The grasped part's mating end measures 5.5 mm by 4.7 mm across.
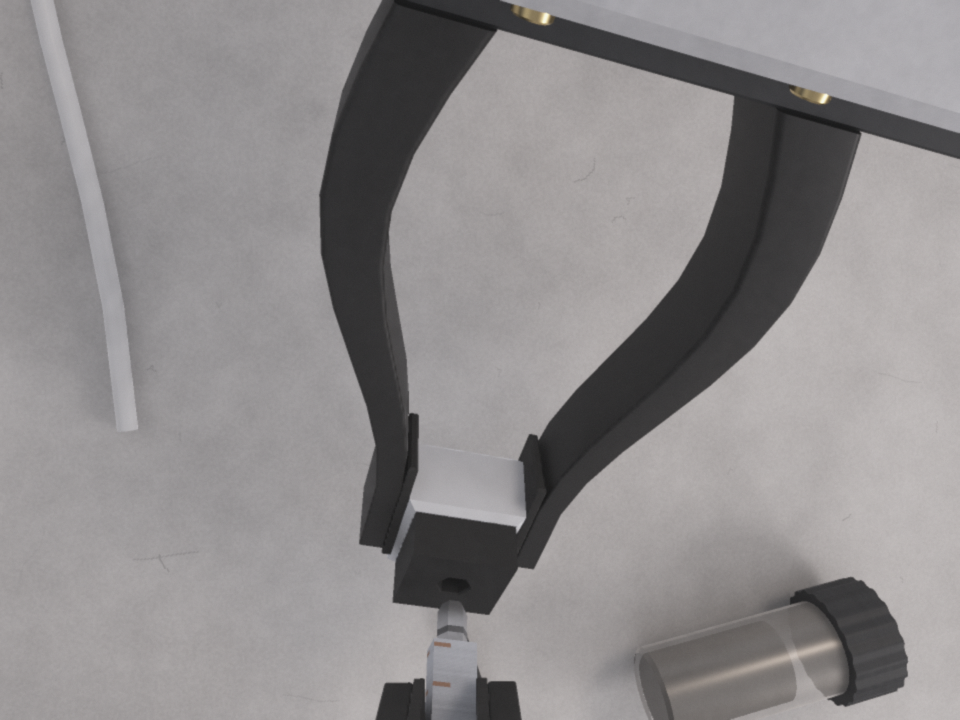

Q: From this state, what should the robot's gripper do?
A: It's lined up and straight, so push it straight in.
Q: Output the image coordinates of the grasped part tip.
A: (452, 605)
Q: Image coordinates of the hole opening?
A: (453, 586)
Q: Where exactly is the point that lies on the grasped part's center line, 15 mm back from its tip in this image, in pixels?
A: (451, 688)
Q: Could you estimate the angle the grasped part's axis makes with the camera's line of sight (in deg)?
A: 62.7°
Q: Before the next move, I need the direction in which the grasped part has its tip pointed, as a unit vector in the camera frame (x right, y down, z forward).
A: [-0.01, -0.72, 0.69]
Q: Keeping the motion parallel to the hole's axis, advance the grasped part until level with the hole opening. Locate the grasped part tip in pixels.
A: (452, 586)
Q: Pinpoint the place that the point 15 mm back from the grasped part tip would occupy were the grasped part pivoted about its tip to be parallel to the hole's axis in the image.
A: (451, 688)
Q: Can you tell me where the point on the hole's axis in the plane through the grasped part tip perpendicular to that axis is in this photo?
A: (453, 605)
